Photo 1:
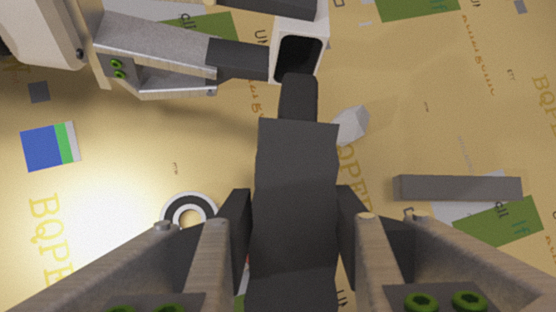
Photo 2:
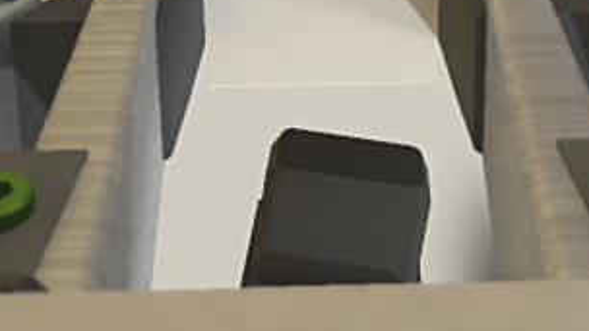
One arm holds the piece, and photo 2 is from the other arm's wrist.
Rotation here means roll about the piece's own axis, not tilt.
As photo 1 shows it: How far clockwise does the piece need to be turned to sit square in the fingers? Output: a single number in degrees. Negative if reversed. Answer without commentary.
-6.3

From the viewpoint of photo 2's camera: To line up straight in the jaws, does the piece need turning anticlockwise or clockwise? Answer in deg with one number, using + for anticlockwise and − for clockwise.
-6.3

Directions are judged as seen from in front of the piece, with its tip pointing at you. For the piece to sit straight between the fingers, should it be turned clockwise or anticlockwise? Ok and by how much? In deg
6.3° clockwise

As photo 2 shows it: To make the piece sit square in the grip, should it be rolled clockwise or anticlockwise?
Clockwise
